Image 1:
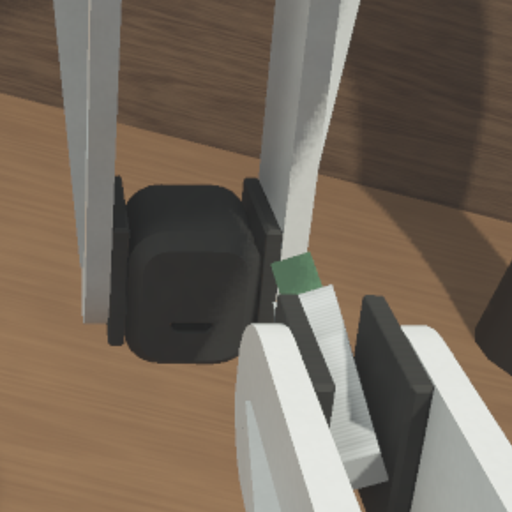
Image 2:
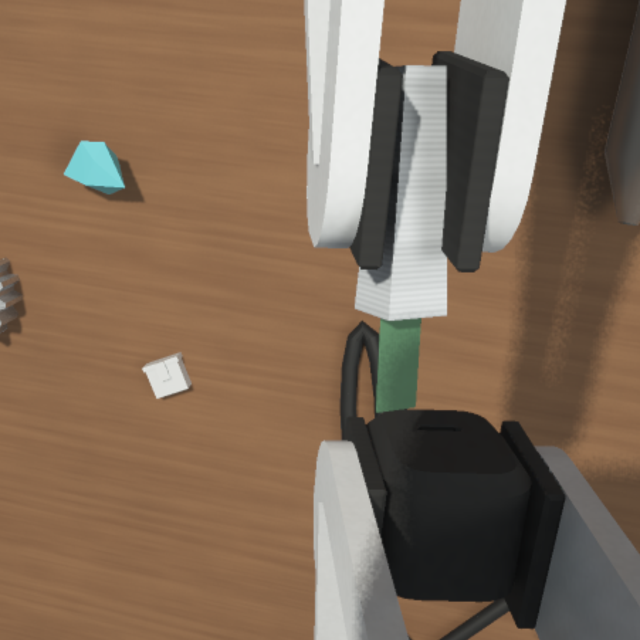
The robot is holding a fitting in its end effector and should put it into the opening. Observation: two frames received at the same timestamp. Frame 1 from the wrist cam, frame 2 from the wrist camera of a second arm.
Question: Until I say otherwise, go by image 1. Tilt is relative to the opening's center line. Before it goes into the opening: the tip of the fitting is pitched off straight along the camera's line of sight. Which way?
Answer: Toward the lens

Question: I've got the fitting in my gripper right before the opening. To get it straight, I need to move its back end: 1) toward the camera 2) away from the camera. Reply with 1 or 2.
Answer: 1

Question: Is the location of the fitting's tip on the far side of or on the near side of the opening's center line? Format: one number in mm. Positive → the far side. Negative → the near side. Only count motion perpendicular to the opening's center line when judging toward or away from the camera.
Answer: -12.6

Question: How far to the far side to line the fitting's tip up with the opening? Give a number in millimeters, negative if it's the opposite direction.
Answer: 12.6

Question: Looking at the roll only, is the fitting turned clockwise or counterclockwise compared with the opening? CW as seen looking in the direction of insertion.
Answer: counterclockwise

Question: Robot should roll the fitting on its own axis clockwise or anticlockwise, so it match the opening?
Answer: clockwise

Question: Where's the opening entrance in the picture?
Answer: (191, 327)

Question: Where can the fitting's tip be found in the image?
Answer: (290, 259)

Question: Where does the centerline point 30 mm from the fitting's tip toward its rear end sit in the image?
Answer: (351, 442)

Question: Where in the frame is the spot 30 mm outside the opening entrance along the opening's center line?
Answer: (220, 477)

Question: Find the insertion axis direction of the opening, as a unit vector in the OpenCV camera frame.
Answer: [-0.01, -0.47, 0.88]

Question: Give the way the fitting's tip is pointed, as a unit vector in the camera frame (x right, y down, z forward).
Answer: [-0.03, -0.57, 0.82]

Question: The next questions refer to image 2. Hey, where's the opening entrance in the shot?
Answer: (438, 427)

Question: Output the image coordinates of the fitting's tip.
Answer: (394, 409)

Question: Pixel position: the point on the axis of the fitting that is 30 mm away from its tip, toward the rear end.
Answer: (411, 110)

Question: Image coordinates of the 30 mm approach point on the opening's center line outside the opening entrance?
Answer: (470, 188)

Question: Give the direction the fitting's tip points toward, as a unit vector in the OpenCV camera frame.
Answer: [0.00, 0.97, 0.25]

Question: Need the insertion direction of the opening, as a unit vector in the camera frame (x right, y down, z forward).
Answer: [-0.02, 0.93, 0.36]

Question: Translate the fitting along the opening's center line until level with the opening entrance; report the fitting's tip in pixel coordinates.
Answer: (385, 491)

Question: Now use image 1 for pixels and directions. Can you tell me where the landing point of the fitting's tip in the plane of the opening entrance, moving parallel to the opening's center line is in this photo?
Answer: (276, 221)

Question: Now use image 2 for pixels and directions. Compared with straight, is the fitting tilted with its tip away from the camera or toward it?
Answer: It's tilted with its tip toward the camera.

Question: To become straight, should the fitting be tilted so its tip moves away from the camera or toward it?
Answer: It should be tilted so its tip moves away from the camera.

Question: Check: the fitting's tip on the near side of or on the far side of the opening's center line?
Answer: near side

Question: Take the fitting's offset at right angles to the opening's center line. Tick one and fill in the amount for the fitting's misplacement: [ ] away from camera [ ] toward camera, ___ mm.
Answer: Toward camera, 18.4 mm

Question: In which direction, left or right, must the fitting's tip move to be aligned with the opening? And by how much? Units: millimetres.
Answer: right, 5.1 mm
